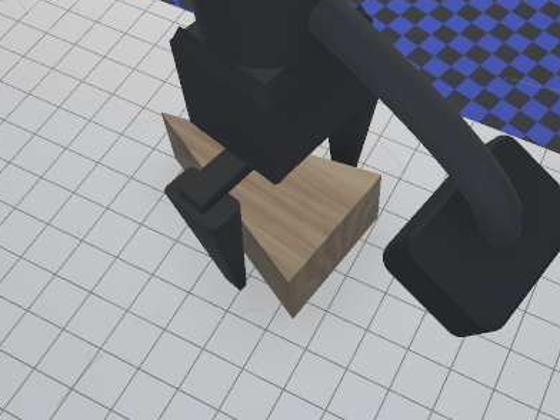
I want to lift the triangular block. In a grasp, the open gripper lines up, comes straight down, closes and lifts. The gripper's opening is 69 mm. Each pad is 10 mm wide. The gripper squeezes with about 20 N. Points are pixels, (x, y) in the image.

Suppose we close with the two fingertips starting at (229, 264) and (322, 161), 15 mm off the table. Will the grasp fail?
No
